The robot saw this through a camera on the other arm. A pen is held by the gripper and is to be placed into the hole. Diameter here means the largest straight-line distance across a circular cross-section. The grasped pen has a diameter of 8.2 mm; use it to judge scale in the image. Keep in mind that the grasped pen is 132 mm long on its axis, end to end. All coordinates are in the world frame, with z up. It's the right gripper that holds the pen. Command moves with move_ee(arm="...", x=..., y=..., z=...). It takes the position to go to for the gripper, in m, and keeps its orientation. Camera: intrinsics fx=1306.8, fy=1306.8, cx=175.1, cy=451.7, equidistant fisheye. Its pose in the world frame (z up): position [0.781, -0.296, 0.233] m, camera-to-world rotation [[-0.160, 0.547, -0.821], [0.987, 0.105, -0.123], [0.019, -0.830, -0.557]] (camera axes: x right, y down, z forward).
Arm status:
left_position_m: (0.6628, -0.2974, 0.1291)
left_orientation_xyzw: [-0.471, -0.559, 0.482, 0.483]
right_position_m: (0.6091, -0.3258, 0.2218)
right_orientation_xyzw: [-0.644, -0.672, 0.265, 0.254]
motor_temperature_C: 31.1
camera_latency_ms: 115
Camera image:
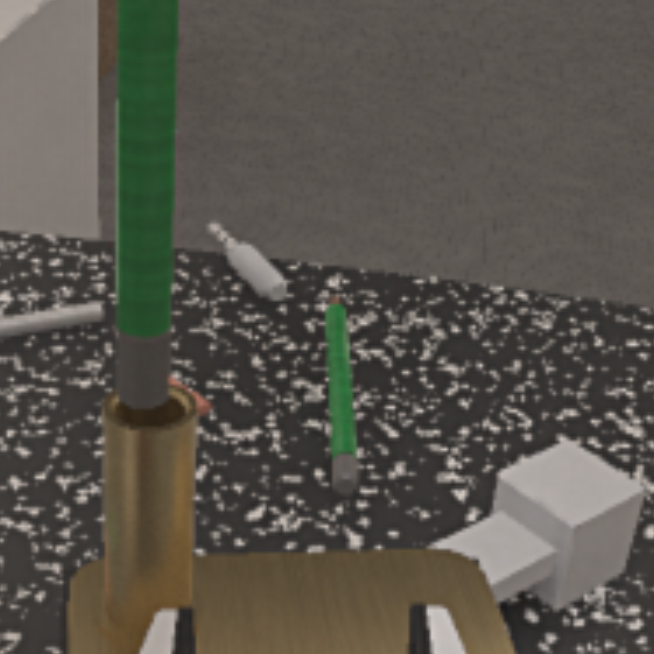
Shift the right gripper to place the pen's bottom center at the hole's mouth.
move_ee(arm="right", x=0.6082, y=-0.3249, z=0.2202)
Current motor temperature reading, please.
31.1 C
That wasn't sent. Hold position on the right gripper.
move_ee(arm="right", x=0.6091, y=-0.3258, z=0.2218)
